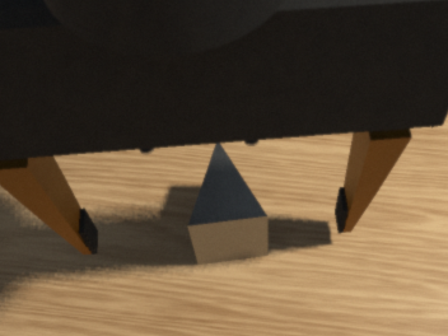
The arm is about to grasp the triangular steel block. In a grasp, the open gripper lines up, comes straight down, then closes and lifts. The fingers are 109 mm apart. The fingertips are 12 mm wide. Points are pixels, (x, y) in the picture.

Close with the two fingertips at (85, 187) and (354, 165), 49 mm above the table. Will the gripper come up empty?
Yes.
